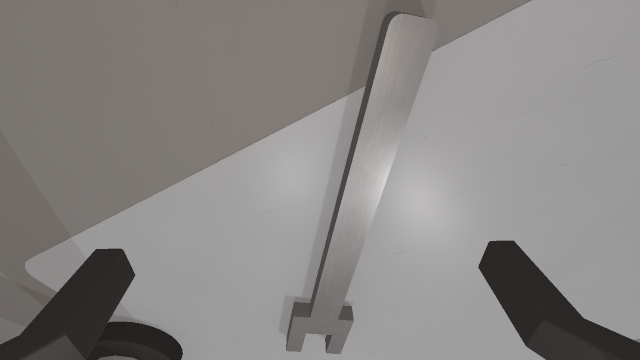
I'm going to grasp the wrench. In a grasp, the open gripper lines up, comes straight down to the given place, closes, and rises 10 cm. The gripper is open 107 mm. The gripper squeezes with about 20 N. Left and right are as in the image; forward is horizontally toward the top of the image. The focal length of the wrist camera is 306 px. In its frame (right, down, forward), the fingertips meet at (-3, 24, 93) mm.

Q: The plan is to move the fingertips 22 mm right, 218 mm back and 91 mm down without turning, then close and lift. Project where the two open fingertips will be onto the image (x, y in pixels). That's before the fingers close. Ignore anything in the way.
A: (279, 348) and (392, 344)

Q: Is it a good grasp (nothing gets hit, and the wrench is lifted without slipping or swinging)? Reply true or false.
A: false

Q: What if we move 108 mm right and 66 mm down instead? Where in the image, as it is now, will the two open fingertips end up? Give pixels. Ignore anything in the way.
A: (420, 152) and (631, 150)

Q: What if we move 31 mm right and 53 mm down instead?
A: (257, 168) and (492, 166)

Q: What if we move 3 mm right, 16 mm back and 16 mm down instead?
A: (173, 258) and (458, 252)

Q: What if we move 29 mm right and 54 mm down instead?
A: (253, 168) and (487, 165)

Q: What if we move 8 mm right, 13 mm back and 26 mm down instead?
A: (193, 235) and (462, 229)

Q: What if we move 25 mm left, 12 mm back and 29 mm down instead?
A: (112, 229) and (380, 224)
